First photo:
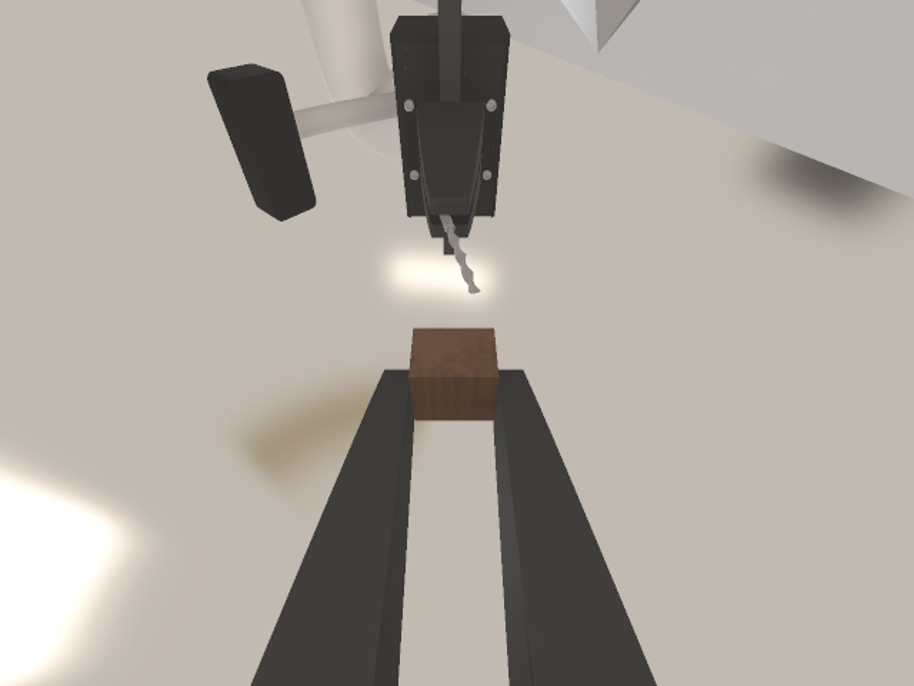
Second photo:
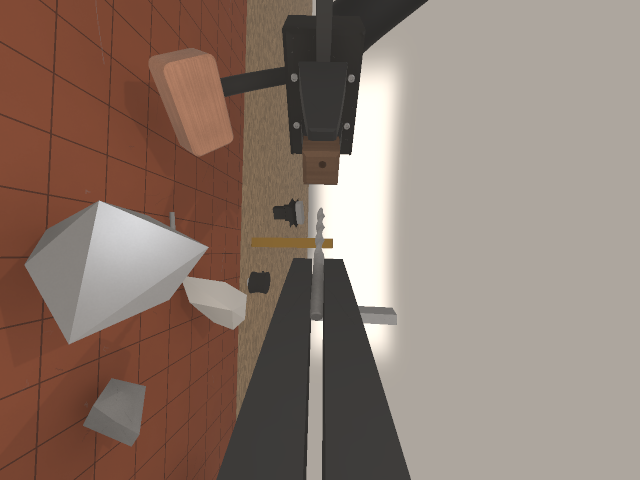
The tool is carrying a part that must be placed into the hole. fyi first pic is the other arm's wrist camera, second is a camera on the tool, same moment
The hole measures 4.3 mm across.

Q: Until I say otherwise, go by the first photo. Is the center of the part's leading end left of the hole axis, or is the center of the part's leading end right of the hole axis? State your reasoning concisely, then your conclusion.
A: Leading end at [474, 291], hole at [440, 348]
Gap along the axis ≈ 24.3 mm
Pushed straight in, it lands at [477, 348]
Its miss has a component of 37.7 px right
Scale that way ≈ 3.55 px/mm
Offset = 37.7 / 3.55 = 10.6 mm
Answer: right

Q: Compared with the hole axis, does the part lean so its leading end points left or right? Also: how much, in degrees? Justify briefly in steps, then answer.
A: Leading end at [474, 291]
30 mm back along its center line: [453, 238]
If it were straight, that would be at [471, 238]
The difference has a component of 18.1 px left
At about 2.68 px/mm, that's 18.1 / 2.68 = 6.8 mm
Its rear end leans asin(6.8 / 30) = 13° that way, so its leading end points right
Answer: 13 degrees right
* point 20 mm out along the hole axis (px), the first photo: [441, 301]
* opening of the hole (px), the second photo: [322, 164]
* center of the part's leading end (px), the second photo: [321, 211]
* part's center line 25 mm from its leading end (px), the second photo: [319, 240]
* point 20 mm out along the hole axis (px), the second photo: [322, 188]
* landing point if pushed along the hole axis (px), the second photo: [321, 181]

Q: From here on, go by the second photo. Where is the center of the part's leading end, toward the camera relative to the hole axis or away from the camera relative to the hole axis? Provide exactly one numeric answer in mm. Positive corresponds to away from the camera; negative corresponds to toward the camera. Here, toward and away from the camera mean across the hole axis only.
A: 10.6

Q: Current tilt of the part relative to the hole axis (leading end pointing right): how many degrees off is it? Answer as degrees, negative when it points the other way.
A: 1

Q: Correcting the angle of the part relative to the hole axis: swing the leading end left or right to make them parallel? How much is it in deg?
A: 1 degree left
